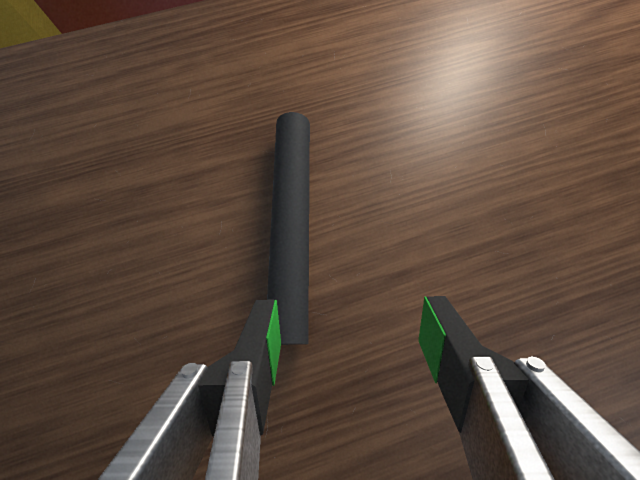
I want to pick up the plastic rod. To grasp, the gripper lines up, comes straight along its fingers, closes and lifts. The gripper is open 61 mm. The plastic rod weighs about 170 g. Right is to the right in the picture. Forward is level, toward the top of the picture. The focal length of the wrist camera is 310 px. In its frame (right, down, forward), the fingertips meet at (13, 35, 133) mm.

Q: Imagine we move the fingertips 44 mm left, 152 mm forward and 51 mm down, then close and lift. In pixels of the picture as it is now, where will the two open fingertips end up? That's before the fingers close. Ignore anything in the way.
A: (239, 121) and (320, 119)

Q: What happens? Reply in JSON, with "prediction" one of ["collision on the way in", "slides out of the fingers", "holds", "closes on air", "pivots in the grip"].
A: {"prediction": "closes on air"}

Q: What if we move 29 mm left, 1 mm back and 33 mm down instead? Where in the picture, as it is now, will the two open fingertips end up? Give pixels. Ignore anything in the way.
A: (234, 329) and (349, 326)

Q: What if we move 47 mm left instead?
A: (170, 322) and (310, 319)
